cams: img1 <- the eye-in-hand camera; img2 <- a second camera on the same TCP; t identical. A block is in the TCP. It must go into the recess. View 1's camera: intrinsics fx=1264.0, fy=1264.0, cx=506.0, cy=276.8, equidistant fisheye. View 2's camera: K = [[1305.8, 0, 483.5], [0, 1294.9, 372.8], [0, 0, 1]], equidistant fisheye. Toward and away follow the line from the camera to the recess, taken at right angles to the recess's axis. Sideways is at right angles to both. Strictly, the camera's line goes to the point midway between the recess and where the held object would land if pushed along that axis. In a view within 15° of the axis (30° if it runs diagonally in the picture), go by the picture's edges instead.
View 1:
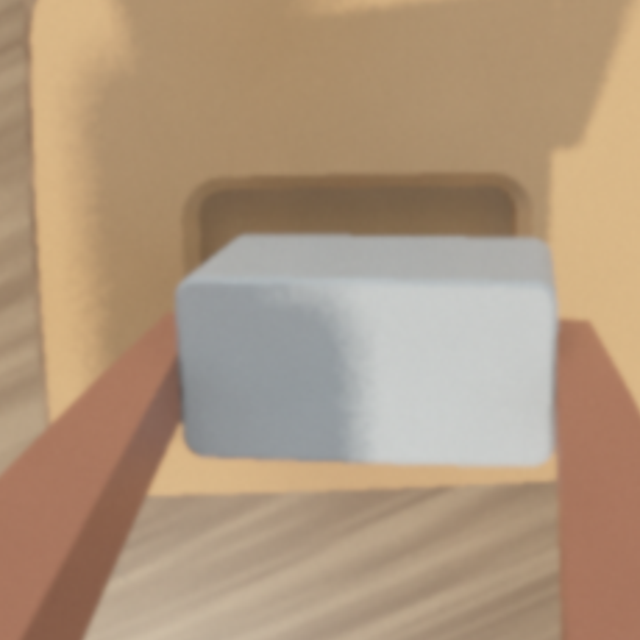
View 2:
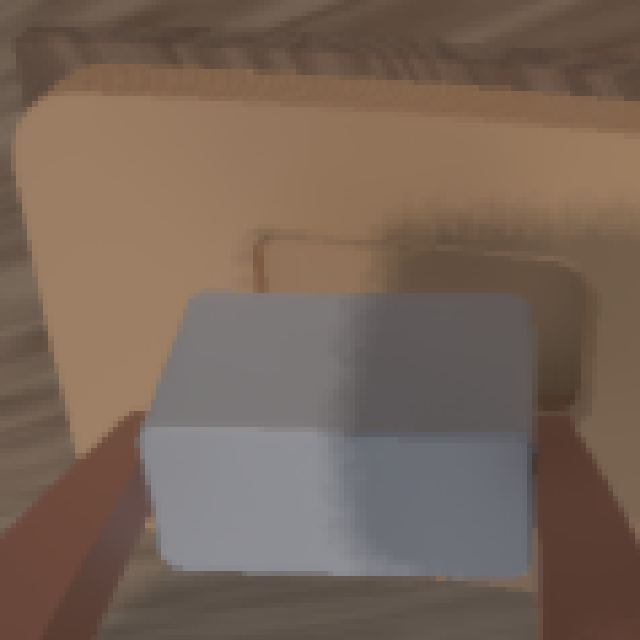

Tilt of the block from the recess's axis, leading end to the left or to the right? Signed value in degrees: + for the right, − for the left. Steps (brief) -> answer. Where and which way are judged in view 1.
Leading end at (389,315)
20 mm back along its center line: (370,357)
If it were straight, that would be at (404,355)
The difference has a component of 33.5 px to the left
At about 9.12 px/mm, that's 33.5 / 9.12 = 3.7 mm
Its back end leans asin(3.7 / 20) = 11° that way, so its leading end points to the right
Answer: 11
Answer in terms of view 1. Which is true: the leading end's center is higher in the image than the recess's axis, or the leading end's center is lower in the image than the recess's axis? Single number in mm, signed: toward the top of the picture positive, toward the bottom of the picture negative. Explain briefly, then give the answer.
Leading end at (389,315), recess at (359,274)
Gap along the axis ≈ 11.6 mm
Pushed straight in, it lands at (382,296)
Its miss has a component of 22.5 px toward the bottom of the picture
Scale that way ≈ 7.36 px/mm
Offset = 22.5 / 7.36 = 3.1 mm
Answer: -3.1
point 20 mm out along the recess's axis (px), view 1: (368,306)
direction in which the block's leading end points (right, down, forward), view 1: [0.02, -0.20, 0.98]
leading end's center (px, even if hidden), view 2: (361,361)
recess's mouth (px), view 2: (411,331)
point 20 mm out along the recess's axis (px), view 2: (369,427)
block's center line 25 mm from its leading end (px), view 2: (339,500)
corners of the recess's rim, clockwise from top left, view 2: (244,238), (584,274), (575,423), (261,382)
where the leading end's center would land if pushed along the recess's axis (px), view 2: (387,309)
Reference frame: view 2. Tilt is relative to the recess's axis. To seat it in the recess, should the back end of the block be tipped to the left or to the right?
left
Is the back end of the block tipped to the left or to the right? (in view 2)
right
